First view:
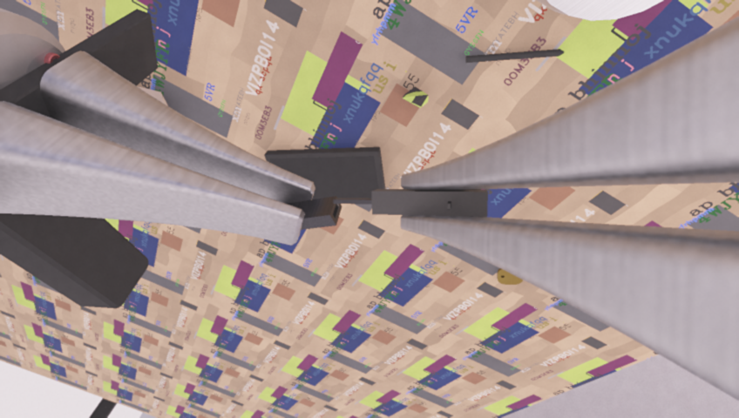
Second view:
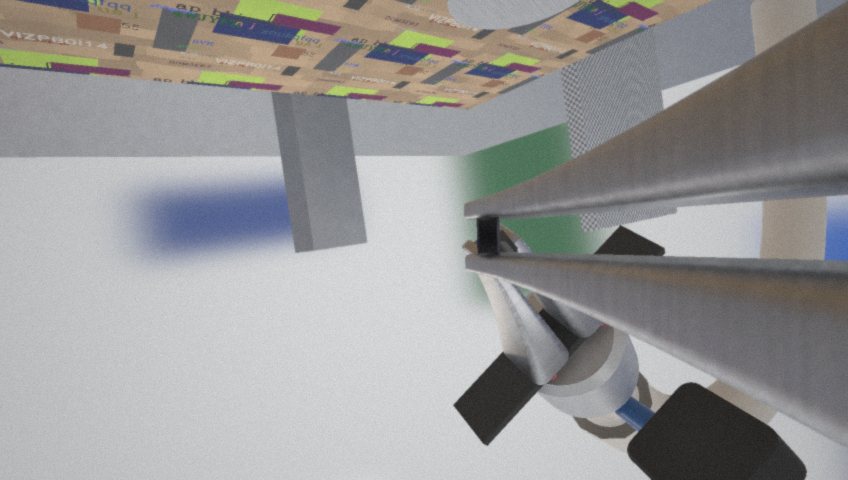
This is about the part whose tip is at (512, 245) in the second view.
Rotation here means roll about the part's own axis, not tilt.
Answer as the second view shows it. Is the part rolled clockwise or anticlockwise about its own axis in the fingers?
Clockwise
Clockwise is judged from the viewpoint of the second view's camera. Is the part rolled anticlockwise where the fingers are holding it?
No
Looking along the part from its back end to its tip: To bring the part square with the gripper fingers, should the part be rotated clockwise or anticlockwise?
Clockwise
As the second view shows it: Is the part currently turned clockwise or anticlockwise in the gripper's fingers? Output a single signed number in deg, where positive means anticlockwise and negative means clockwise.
-7
